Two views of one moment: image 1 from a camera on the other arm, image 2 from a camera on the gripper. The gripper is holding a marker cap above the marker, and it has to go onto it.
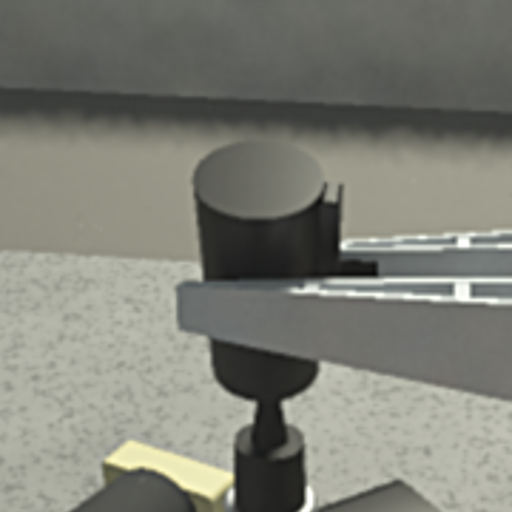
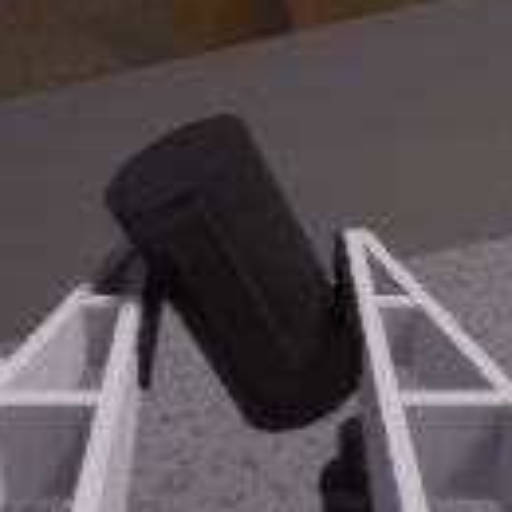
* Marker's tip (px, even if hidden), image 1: [268, 396]
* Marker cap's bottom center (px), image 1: [266, 365]
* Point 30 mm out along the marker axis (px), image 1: [266, 212]
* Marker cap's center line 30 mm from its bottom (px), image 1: [259, 191]
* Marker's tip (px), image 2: [355, 426]
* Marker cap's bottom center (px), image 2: [304, 381]
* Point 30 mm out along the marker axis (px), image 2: [311, 209]
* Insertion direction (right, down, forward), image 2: [0.21, 0.84, 0.50]
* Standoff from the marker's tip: 8.2 mm
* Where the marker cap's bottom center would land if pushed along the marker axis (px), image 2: [316, 435]
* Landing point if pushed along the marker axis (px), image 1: [266, 411]

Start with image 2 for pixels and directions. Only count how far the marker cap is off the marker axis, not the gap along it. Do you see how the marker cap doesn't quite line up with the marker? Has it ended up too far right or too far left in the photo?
It's ended up too far left.

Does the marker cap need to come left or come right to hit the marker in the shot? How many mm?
Right, 4.8 mm

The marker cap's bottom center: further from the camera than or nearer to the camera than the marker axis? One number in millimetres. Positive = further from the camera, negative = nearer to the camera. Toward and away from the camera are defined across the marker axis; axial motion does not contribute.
-0.2

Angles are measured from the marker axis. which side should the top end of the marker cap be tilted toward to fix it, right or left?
right

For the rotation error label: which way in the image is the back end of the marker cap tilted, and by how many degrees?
Left, 15°

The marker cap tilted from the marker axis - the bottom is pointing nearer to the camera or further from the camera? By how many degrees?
Further, 1°

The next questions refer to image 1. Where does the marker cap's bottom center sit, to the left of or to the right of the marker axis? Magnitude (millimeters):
Left, 0.4 mm

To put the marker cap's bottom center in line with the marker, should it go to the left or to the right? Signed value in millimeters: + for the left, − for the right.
-0.4
